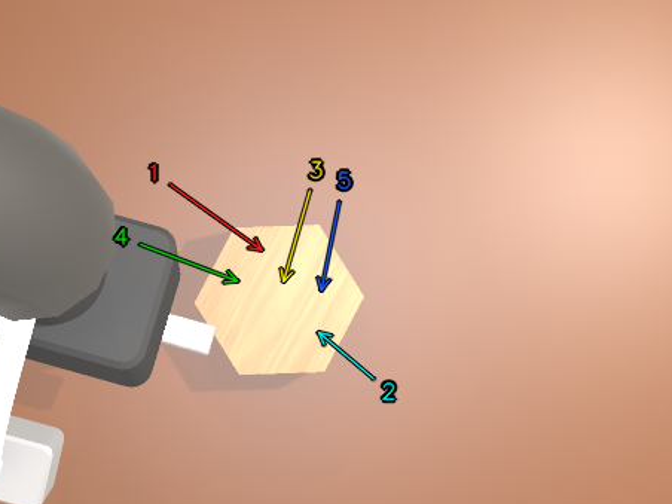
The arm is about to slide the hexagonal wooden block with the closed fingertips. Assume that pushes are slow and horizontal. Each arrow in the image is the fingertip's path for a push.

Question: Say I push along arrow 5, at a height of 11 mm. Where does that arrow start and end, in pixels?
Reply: From (339, 201) to (321, 290)

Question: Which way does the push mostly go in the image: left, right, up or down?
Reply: down

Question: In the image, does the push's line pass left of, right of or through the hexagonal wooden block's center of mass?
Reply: Right of it

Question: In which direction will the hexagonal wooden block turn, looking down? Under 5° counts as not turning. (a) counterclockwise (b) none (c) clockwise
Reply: c
